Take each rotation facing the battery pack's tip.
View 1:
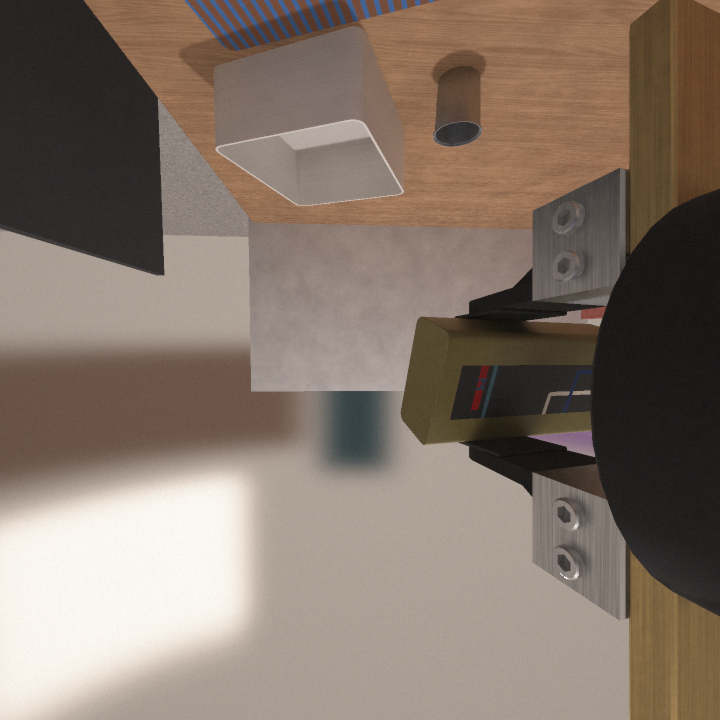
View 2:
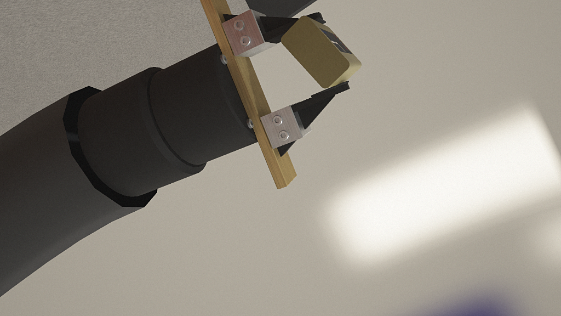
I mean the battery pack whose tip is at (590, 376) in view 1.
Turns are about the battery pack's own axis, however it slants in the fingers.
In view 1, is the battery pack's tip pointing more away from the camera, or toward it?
Away
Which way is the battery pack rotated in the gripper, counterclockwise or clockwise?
Counterclockwise
